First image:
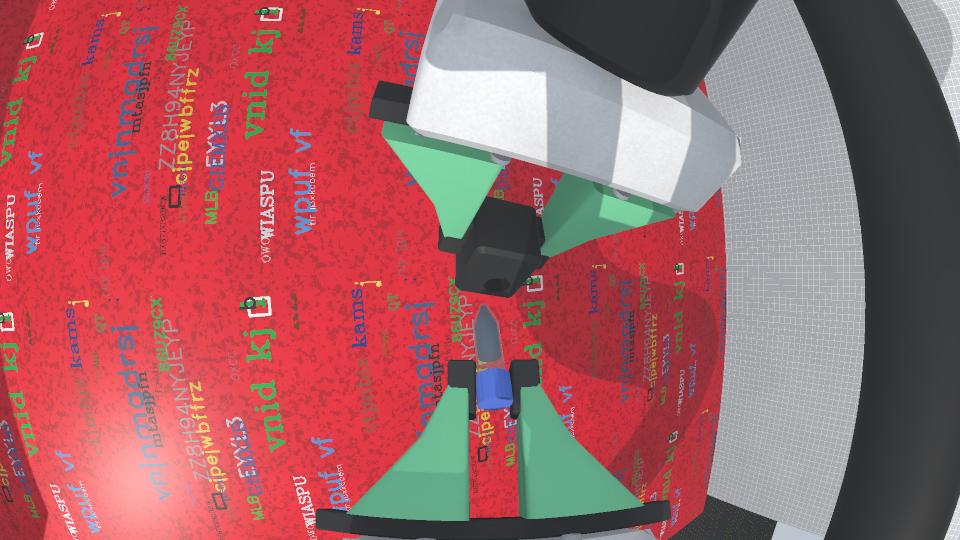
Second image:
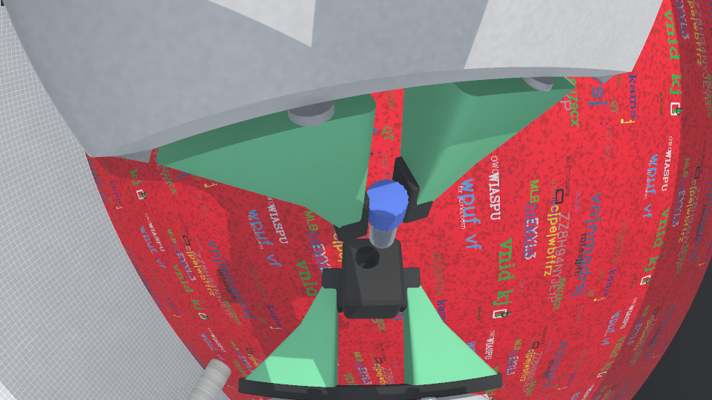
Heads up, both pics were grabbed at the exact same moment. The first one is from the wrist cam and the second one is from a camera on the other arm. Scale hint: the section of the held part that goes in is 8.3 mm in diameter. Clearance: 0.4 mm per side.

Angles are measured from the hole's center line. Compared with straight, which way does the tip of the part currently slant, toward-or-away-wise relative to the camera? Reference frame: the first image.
Away from the camera

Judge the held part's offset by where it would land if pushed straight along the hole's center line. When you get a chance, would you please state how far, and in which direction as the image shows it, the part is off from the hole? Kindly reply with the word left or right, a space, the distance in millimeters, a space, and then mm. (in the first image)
left 4.8 mm

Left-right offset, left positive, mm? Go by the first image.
4.8 mm

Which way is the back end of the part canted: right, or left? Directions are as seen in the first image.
It's canted right.

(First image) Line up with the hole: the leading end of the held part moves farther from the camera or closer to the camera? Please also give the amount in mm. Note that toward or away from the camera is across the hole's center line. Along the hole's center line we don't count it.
closer, 0.1 mm
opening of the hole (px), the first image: [497, 285]
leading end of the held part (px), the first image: [483, 304]
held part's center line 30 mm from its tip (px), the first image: [493, 388]
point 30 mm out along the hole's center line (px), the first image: [500, 370]
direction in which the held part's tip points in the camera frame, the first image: [-0.10, -0.75, 0.65]
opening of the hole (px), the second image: [367, 257]
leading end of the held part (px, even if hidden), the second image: [380, 243]
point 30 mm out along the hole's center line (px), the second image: [370, 211]
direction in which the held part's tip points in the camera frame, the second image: [0.03, 0.45, 0.89]
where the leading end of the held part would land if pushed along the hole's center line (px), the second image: [379, 252]
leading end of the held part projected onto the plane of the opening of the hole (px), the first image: [482, 285]
